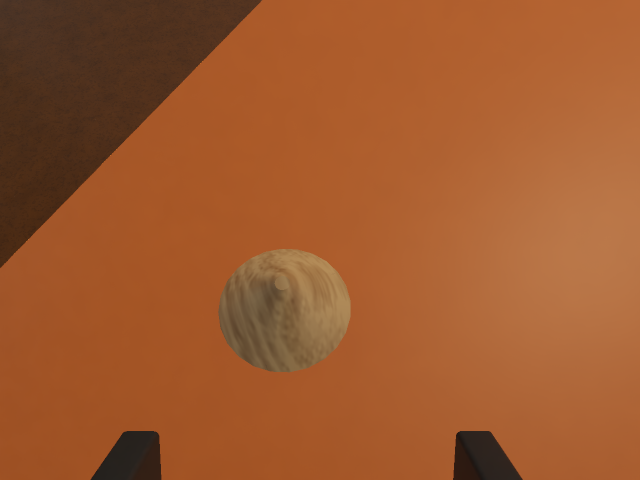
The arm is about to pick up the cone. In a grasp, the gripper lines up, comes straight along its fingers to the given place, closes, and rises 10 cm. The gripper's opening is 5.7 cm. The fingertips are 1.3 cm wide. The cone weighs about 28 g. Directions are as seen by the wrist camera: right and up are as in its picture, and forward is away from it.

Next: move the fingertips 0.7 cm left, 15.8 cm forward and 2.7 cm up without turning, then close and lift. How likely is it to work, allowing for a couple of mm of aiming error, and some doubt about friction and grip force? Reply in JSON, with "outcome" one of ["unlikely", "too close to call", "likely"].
{"outcome": "unlikely"}
